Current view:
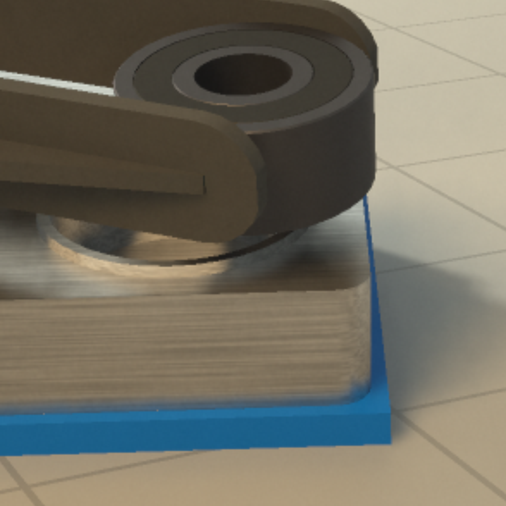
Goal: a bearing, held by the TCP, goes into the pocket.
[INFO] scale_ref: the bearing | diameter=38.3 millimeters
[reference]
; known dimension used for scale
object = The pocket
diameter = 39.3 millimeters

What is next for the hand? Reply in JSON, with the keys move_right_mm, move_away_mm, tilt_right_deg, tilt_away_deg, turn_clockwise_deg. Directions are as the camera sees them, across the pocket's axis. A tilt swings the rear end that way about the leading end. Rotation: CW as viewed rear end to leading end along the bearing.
{"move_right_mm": -11.5, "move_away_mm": 5.2, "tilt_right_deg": 1, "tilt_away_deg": 2, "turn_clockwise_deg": 0}

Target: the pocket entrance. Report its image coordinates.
(174, 201)

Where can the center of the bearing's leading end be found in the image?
(249, 174)

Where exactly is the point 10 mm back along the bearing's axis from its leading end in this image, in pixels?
(245, 114)

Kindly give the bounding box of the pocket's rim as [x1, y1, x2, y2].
[47, 147, 300, 260]

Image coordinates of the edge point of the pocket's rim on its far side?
(174, 147)

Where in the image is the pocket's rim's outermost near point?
(175, 260)

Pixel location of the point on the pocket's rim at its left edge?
(47, 206)

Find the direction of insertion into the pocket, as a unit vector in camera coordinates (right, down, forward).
[0.02, 0.85, 0.53]

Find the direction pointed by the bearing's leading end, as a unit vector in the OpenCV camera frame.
[0.04, 0.83, 0.56]

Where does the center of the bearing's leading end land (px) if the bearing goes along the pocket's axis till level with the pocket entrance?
(250, 212)

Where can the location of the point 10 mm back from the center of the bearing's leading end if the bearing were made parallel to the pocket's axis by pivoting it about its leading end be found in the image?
(246, 113)
